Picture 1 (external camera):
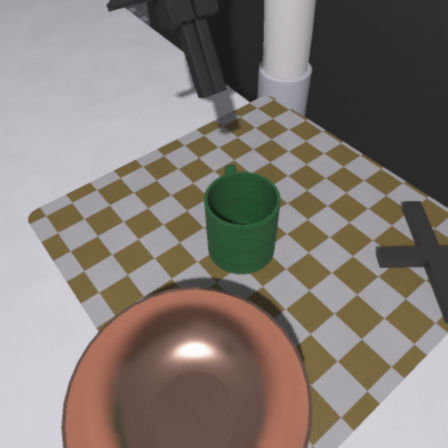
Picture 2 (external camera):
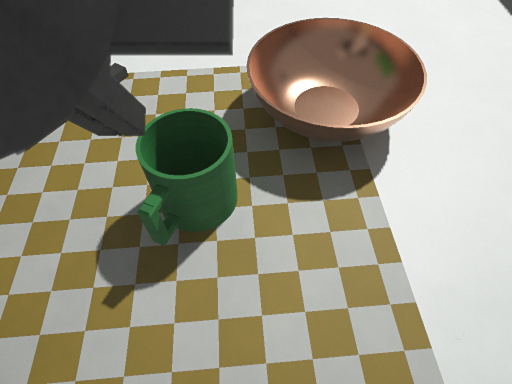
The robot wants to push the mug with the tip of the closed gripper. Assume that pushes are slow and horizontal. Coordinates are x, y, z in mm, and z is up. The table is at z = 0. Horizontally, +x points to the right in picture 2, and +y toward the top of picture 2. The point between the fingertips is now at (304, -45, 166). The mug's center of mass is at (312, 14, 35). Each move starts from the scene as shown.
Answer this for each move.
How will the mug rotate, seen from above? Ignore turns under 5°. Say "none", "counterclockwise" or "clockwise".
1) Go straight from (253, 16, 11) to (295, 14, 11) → none
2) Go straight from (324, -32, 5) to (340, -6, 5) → counterclockwise
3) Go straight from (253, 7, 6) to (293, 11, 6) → none
